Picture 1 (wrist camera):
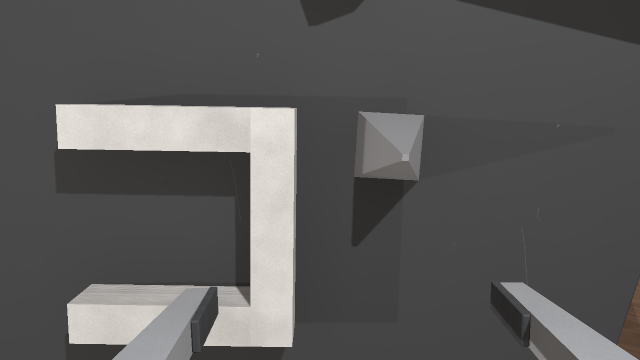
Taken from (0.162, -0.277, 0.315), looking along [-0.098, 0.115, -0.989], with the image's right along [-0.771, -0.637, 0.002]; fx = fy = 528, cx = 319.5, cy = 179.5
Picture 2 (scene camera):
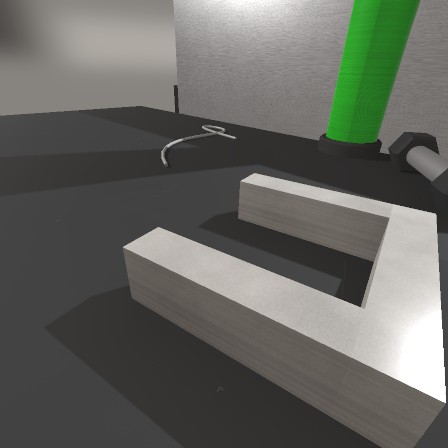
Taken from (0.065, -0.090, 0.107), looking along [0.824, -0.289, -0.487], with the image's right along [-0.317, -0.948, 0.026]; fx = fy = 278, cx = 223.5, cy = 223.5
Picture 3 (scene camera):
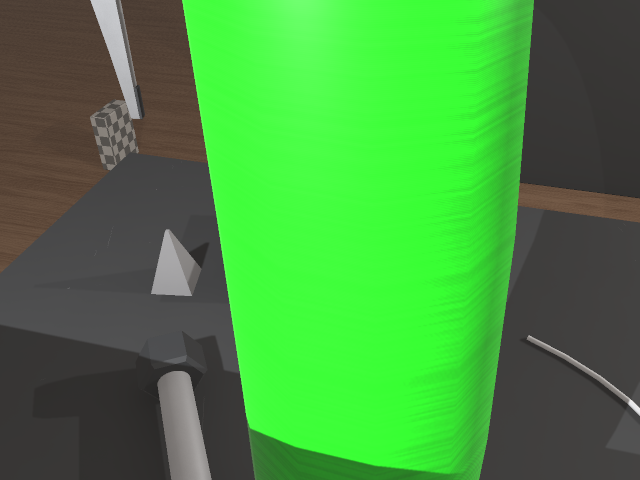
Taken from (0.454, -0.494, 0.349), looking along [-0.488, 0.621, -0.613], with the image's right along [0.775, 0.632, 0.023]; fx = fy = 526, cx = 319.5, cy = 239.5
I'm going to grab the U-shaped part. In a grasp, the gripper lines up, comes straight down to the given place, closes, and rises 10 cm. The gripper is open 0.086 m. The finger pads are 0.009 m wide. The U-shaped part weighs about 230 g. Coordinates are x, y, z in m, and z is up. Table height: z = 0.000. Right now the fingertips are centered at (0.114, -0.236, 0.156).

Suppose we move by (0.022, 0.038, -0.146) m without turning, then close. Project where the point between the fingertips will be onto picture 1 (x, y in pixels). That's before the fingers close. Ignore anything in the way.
(267, 230)

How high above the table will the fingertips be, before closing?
0.010 m

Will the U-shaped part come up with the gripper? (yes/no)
yes

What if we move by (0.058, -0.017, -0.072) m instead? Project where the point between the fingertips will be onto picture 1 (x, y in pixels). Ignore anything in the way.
(267, 127)
